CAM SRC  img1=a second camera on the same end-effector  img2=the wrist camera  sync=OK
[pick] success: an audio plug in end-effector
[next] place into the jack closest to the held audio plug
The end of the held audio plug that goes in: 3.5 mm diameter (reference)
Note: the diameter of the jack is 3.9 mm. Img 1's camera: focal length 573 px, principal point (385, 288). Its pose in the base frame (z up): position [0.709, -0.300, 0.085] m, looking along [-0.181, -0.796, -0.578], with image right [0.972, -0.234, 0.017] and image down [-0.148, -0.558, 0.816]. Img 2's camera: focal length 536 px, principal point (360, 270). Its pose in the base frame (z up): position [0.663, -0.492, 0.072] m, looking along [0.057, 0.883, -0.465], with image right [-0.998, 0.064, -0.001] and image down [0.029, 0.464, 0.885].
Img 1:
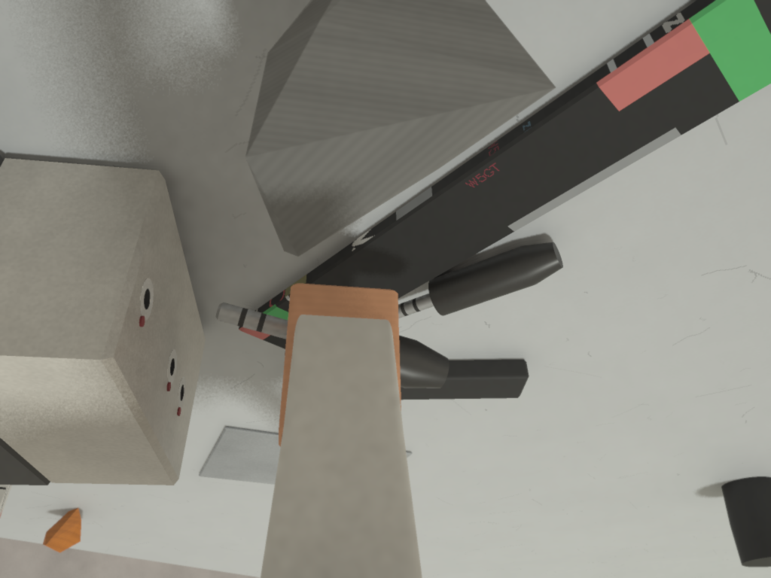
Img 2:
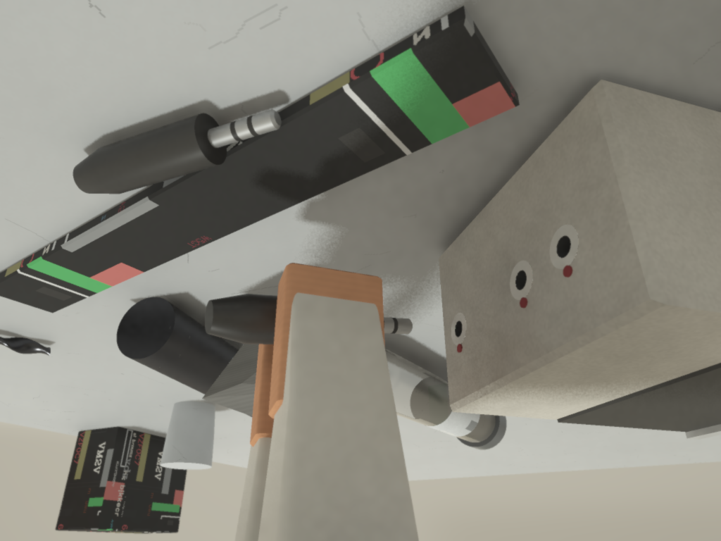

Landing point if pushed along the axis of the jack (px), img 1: (146, 306)
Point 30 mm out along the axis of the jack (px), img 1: (313, 308)
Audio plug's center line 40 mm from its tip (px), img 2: (234, 318)
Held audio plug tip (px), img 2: (409, 326)
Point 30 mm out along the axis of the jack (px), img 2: (334, 313)
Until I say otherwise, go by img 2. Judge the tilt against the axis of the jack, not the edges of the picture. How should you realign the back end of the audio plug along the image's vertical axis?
Tilt it up
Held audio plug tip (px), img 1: (217, 310)
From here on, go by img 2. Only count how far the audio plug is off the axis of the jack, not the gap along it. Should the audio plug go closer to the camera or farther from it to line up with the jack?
Farther
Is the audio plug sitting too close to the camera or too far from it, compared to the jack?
Too close
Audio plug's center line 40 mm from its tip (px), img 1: (420, 366)
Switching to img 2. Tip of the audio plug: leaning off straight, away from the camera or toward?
Away
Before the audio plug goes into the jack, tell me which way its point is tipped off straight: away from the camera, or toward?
Away
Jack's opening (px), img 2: (458, 328)
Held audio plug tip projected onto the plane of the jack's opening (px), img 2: (460, 332)
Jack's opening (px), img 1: (146, 299)
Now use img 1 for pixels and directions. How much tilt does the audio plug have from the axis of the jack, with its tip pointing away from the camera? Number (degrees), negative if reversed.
-5
